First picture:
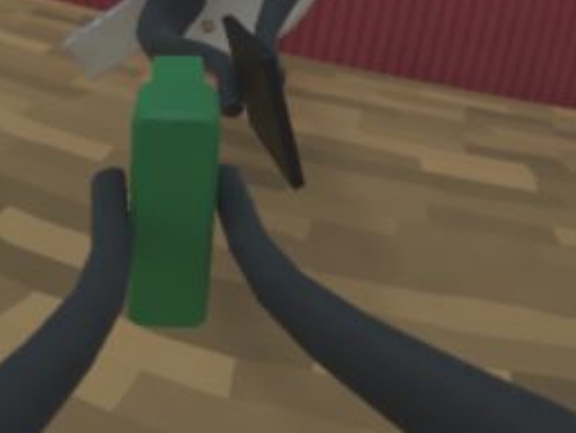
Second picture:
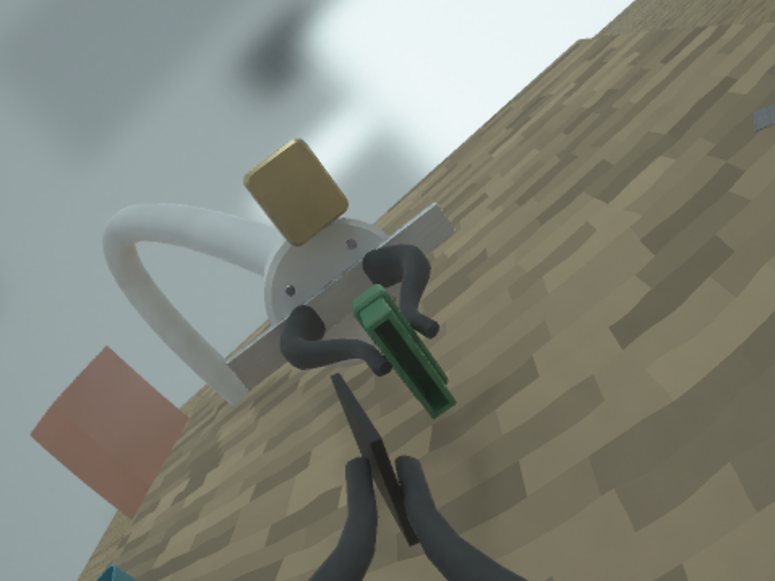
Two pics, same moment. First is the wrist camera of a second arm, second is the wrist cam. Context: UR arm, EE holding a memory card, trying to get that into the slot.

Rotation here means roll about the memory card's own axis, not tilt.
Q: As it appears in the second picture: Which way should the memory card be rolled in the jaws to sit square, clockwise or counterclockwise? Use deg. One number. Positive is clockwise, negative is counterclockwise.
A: 20
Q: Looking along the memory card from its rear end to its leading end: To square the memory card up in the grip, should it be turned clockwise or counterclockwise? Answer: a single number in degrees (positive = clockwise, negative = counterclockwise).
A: 20
